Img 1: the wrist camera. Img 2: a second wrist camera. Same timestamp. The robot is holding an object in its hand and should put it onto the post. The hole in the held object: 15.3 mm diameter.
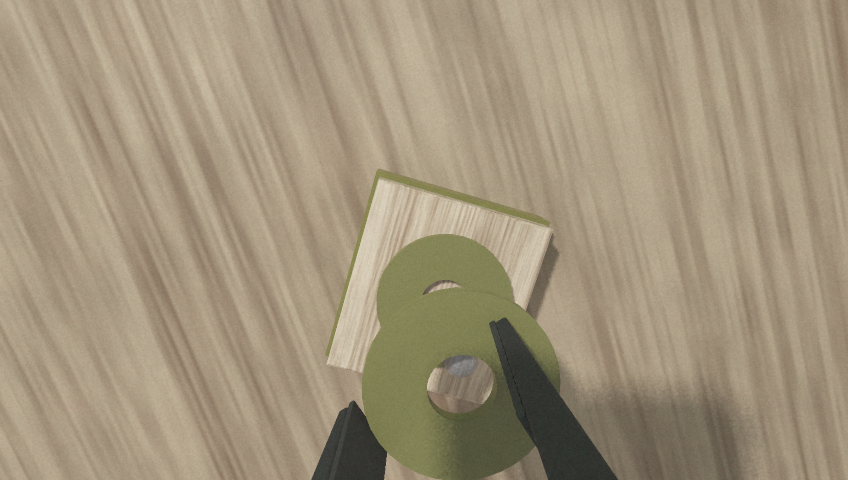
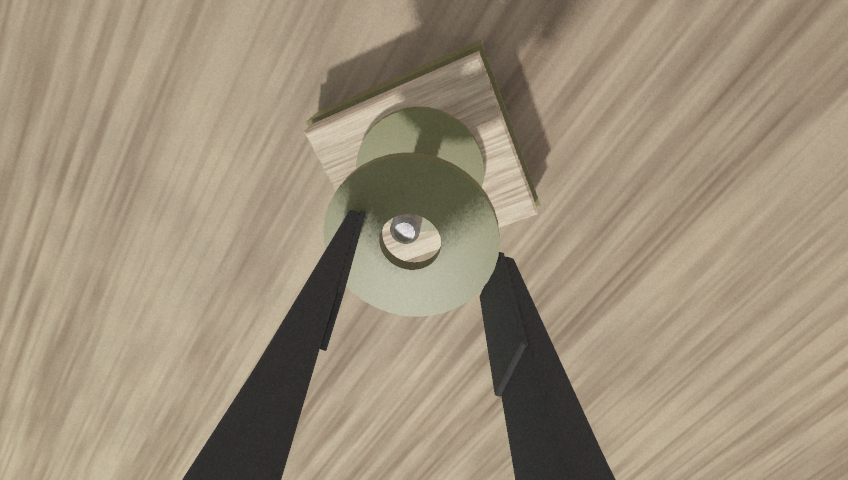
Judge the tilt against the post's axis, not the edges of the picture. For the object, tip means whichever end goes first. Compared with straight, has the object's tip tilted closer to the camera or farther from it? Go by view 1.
Farther from the camera.
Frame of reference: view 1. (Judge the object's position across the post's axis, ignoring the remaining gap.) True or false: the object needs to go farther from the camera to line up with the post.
False
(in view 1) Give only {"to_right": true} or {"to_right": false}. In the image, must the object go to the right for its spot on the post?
{"to_right": true}
